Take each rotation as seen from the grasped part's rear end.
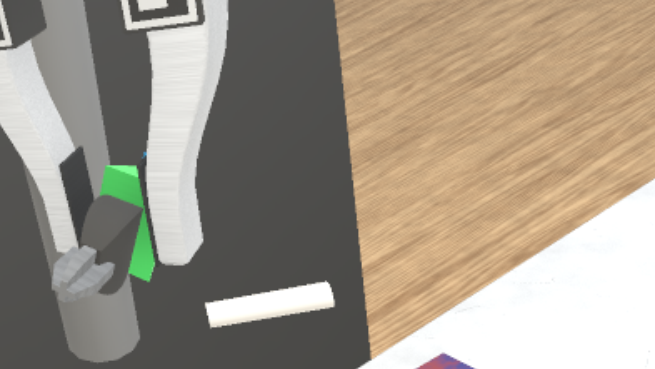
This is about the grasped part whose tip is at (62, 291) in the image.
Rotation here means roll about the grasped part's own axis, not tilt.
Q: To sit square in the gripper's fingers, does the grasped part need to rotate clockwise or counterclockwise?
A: clockwise
